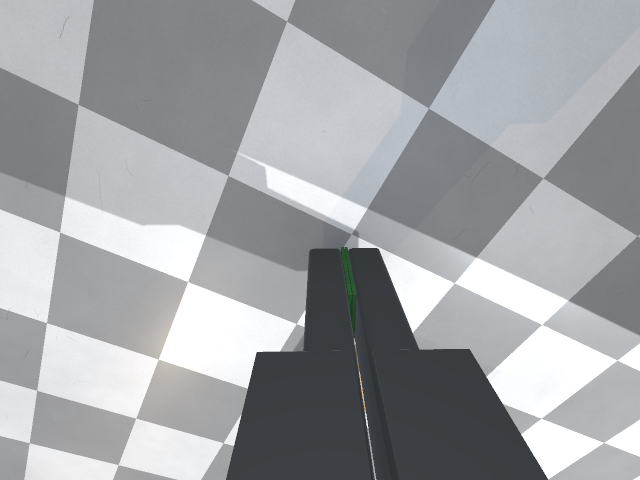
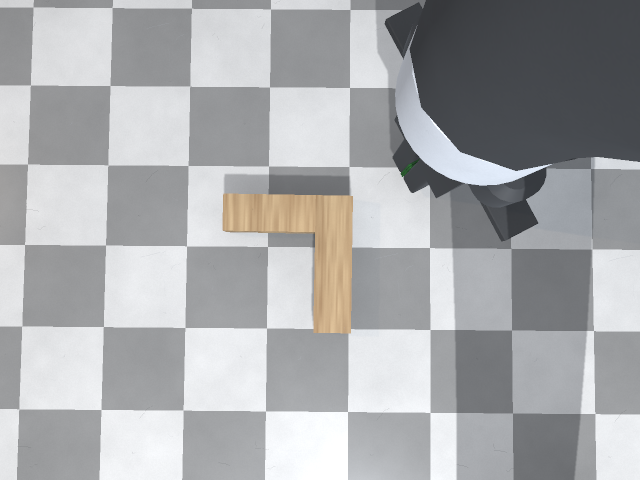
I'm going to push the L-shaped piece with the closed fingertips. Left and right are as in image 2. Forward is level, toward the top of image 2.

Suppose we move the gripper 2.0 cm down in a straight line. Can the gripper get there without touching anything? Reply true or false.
false
